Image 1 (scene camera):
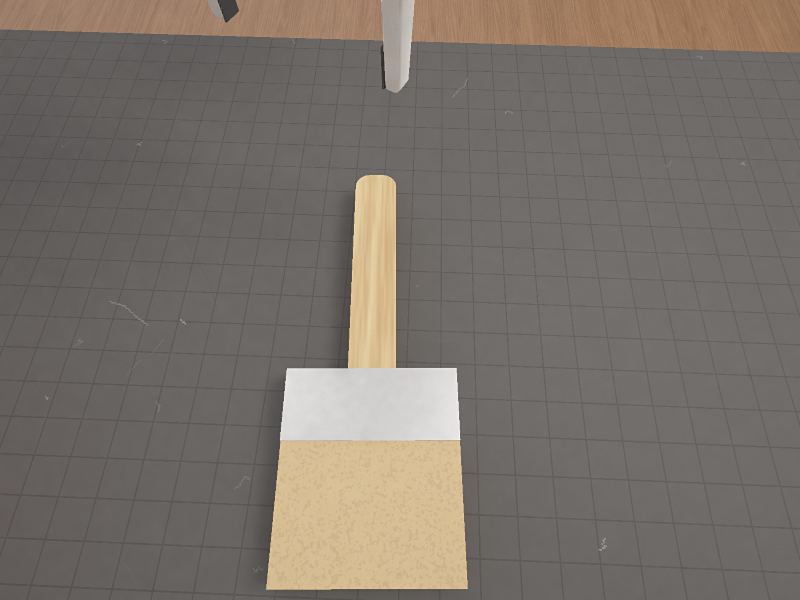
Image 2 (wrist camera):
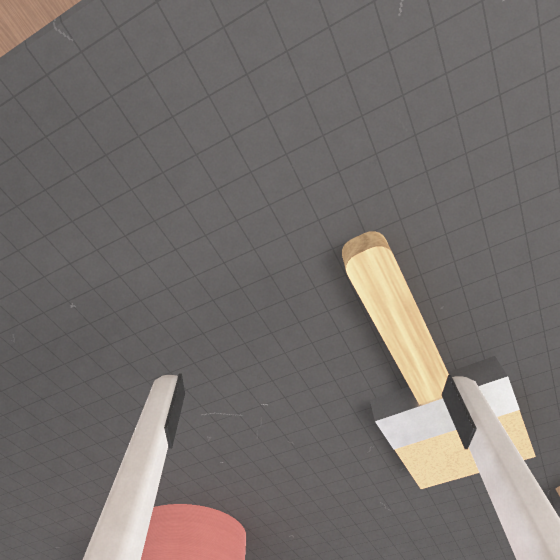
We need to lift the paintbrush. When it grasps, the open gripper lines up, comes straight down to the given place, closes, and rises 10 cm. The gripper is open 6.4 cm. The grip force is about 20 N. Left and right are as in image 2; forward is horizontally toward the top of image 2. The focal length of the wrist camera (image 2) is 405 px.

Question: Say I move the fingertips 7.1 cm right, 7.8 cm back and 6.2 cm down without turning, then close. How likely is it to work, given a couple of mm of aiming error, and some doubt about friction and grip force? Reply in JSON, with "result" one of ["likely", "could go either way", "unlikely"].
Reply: {"result": "could go either way"}

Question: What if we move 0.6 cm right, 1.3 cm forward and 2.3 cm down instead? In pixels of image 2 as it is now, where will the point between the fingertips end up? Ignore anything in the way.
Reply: [332, 288]

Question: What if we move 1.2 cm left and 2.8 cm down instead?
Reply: [266, 313]

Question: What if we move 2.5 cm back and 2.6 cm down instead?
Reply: [305, 376]

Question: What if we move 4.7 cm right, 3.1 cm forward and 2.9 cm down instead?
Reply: [489, 217]
